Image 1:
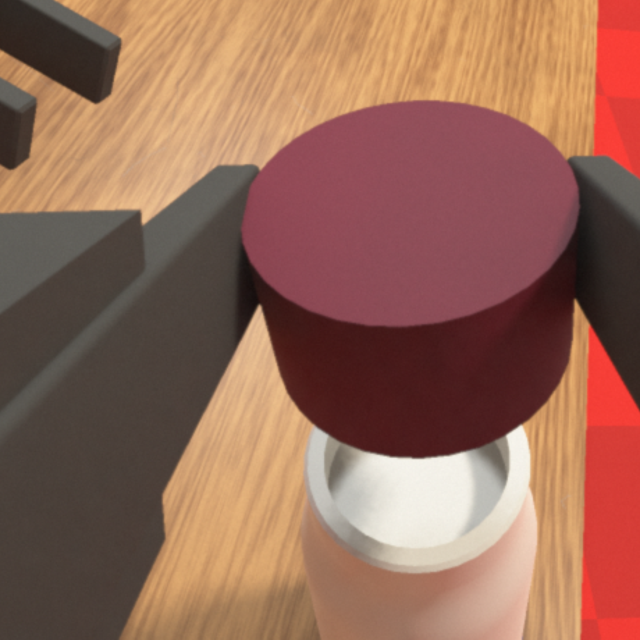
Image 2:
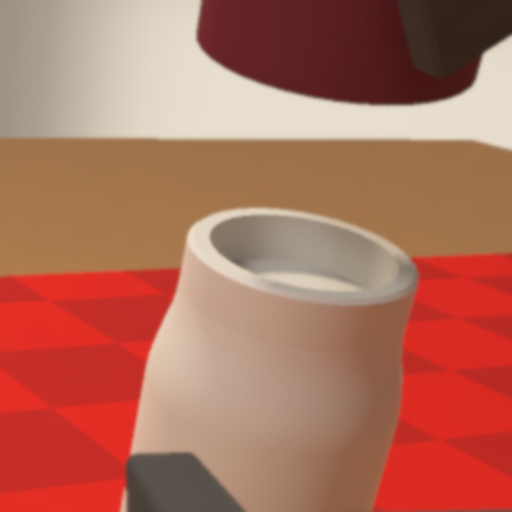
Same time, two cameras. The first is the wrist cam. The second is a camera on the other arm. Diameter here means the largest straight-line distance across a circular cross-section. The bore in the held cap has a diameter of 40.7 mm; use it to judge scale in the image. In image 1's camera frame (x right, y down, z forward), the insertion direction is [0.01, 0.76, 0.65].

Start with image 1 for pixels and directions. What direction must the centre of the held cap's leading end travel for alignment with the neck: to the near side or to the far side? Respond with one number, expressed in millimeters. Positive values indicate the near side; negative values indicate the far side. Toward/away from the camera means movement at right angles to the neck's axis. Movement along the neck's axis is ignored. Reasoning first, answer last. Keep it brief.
Image 1: leading end at (423, 327), neck at (417, 454)
Image 2: leading end at (334, 53), neck at (303, 250)
Let g be the gap along the axis, d the offset away from image 1's camera, and s the offset to the right in image 1
s ≈ 1.6 mm
In image 1 it looks 18.0 mm out along the axis: 0.49 g + 0.87 d - 0.01 s = 18.0
In image 2 it looks 31.5 mm out along the axis: 0.94 g - 0.21 d + 0.28 s = 31.5
Solving: g = 33.5 mm, d = 1.9 mm
Answer: 1.9
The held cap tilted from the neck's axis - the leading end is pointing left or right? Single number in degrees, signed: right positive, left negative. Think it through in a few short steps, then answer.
Leading end at (423, 327)
20 mm back along its center line: (413, 231)
If it were straight, that would be at (422, 236)
The difference has a component of 8.9 px left
At about 7.28 px/mm, that's 8.9 / 7.28 = 1.2 mm
Its back end leans asin(1.2 / 20) = 3° that way, so its leading end points right
Answer: 3
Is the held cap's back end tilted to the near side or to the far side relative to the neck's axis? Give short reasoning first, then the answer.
Leading end at (423, 327)
20 mm back along its center line: (413, 231)
If it were straight, that would be at (422, 236)
The difference has a component of 6.1 px to the far side
At about 5.32 px/mm, that's 6.1 / 5.32 = 1.1 mm
Its back end leans asin(1.1 / 20) = 3° that way, so its leading end points to the near side
Answer: Far side
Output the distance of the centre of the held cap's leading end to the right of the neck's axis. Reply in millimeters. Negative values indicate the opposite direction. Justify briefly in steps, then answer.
Leading end at (423, 327), neck at (417, 454)
Gap along the axis ≈ 33.6 mm
Pushed straight on, it lands at (425, 444)
Its miss has a component of 9.1 px right
Scale that way ≈ 5.66 px/mm
Offset = 9.1 / 5.66 = 1.6 mm
Answer: 1.6
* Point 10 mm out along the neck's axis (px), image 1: (416, 422)
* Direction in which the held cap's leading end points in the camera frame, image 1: [0.07, 0.80, 0.60]
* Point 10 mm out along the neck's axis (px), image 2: (316, 195)
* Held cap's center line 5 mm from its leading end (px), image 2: (340, 22)
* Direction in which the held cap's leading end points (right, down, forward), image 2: [-0.08, 0.82, 0.57]
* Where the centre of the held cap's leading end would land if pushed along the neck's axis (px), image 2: (290, 247)
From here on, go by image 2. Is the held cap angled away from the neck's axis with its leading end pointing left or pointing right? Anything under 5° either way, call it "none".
none
